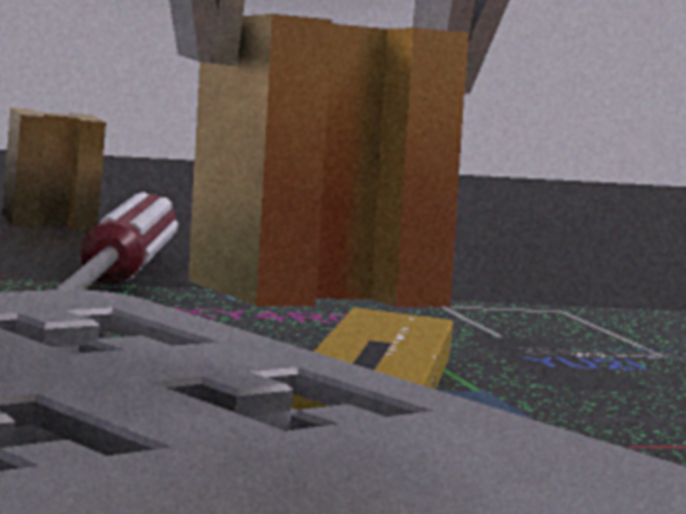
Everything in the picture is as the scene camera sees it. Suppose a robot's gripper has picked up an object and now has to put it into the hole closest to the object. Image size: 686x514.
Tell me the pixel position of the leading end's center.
[316, 293]

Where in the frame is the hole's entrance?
[292, 396]

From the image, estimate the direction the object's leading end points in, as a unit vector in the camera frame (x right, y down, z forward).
[-0.07, 0.99, 0.10]

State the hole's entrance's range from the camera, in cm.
21.4 cm

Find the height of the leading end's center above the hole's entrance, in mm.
15.7 mm

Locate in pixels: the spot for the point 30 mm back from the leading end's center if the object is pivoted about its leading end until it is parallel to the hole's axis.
[342, 48]

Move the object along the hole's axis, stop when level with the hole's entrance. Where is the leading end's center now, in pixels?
[303, 417]

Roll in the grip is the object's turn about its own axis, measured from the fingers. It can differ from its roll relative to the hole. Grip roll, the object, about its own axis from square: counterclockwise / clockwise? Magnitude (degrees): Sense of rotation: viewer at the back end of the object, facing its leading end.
counterclockwise, 4°

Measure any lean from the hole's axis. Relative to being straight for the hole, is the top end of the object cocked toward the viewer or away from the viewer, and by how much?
Away from the viewer, 3°

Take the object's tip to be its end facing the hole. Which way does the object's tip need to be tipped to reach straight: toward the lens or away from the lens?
Away from the lens, by 3°.

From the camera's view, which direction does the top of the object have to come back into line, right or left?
Right

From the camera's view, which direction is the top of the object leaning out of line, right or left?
Left

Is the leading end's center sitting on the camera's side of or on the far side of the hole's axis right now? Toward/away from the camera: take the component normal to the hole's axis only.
camera's side

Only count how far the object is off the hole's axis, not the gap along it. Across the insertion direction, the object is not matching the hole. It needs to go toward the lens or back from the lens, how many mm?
Back from the lens, 11.1 mm.

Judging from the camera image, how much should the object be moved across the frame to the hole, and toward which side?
1.6 mm toward the left

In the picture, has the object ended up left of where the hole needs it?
No

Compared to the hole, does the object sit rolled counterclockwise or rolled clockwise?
clockwise

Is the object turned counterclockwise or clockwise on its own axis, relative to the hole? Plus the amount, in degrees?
clockwise, 21°
